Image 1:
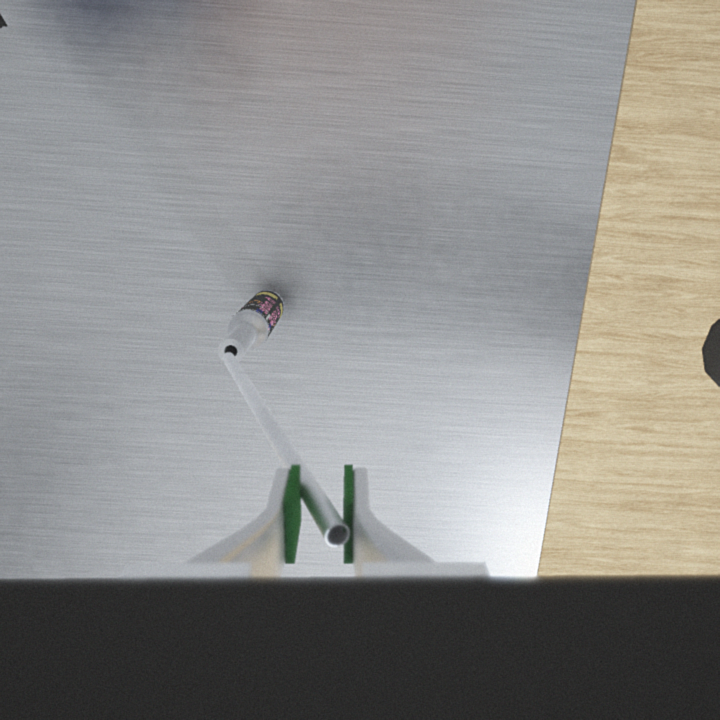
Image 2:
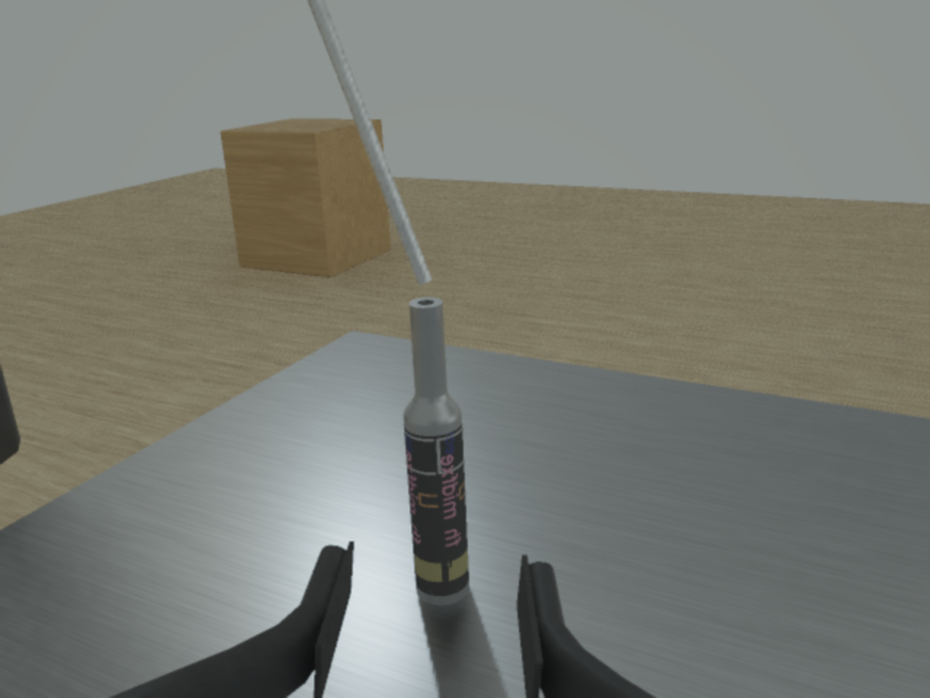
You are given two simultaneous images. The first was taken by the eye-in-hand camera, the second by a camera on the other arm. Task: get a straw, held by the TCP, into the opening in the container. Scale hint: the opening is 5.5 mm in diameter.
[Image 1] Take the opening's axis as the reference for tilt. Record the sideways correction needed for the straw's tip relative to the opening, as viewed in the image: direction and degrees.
Right, 19.9°
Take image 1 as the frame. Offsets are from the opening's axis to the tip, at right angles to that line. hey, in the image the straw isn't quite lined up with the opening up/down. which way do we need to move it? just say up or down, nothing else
up
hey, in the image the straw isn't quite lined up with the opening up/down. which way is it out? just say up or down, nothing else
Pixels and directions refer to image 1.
down
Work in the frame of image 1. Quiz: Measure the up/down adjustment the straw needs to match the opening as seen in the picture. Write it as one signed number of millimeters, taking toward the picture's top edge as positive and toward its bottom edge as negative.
+1.1 mm
